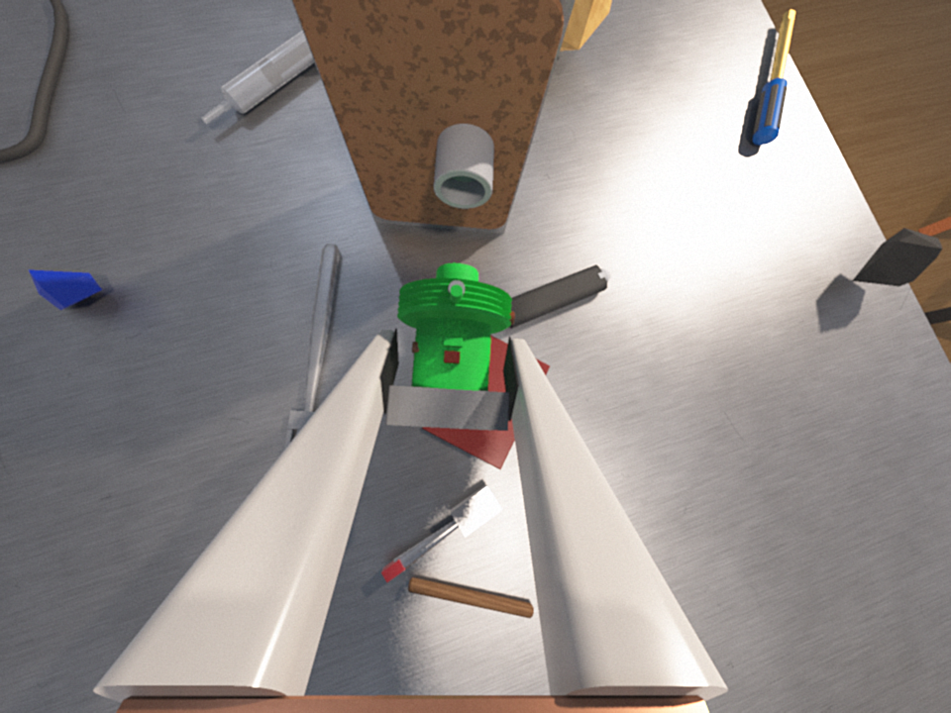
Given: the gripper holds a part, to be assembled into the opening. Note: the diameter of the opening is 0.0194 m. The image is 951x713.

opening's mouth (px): (462, 191)
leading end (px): (457, 271)
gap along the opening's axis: 35.9 mm
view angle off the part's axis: 68°
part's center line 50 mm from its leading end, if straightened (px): (450, 389)
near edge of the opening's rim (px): (463, 175)
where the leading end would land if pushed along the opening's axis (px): (462, 195)
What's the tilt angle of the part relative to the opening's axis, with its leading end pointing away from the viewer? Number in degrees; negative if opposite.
-2
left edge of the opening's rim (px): (440, 189)
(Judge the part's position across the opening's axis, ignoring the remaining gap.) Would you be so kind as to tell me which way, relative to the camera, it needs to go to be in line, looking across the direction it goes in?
Toward the camera
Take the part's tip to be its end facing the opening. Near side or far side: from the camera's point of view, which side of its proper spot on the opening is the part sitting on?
Far side
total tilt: 2°
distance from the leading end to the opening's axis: 2.6 mm
